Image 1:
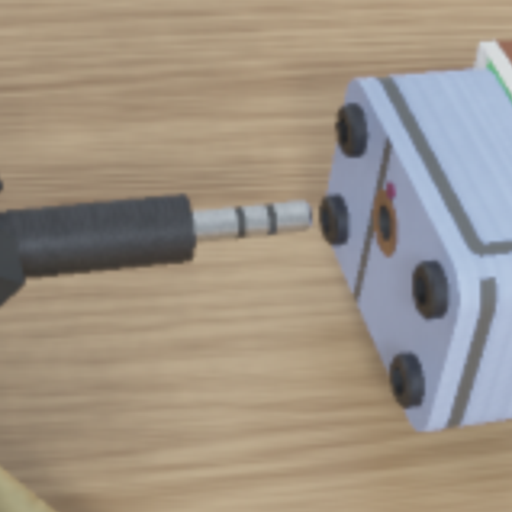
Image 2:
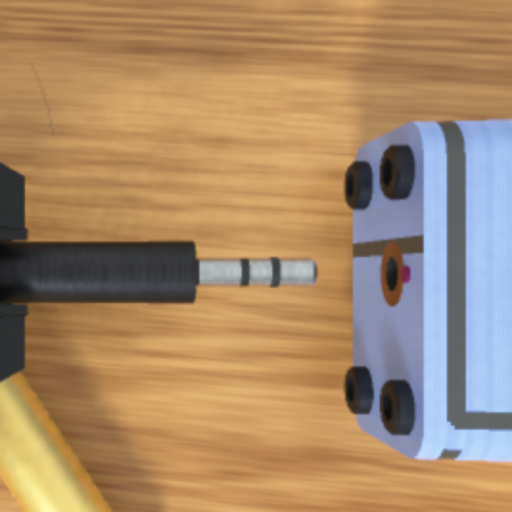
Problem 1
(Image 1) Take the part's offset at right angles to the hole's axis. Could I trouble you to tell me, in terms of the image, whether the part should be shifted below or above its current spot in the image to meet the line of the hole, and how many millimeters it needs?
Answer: Below, 1.7 mm
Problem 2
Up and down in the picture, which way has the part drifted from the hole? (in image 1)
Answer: Up
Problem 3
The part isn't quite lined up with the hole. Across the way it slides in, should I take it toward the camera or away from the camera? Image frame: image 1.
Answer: away
